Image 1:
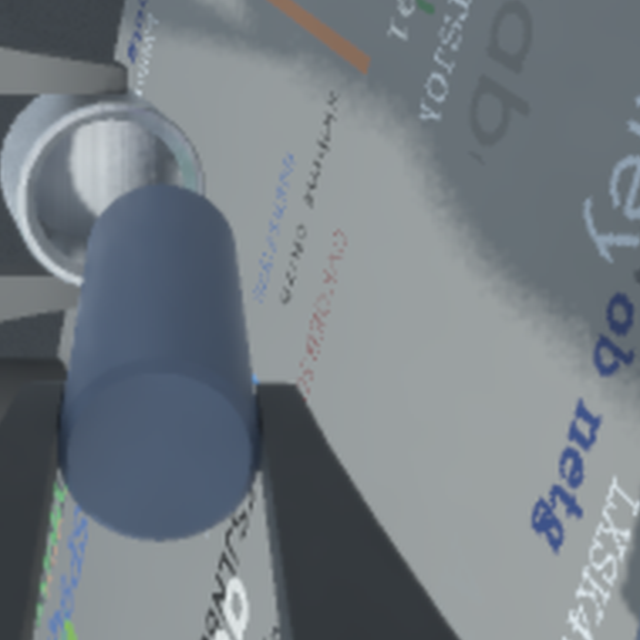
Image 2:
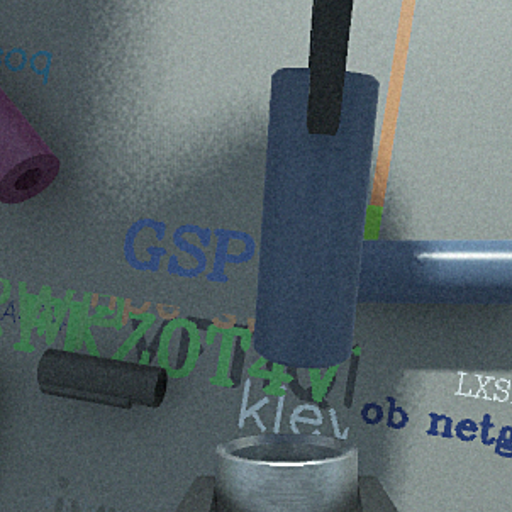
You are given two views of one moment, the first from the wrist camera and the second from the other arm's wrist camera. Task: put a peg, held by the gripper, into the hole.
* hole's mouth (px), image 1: (112, 197)
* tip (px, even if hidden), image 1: (161, 251)
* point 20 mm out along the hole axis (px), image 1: (135, 227)
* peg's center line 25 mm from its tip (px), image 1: (161, 314)
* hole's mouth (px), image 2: (286, 446)
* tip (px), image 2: (301, 353)
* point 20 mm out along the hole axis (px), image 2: (286, 363)
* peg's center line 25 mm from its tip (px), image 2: (310, 253)
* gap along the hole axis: 22.0 mm
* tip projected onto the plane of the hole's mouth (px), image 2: (301, 443)
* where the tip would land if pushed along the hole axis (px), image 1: (134, 216)
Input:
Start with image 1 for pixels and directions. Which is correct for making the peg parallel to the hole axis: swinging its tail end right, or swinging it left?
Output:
right
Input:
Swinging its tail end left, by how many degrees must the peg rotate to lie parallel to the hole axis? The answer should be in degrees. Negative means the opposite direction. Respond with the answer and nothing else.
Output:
-13.2
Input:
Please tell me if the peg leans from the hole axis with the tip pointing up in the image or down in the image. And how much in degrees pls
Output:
4.3° up
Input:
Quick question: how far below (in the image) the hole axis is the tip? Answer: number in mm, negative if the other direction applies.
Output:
3.8
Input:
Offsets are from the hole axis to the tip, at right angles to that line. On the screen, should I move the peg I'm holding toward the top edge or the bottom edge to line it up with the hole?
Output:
top
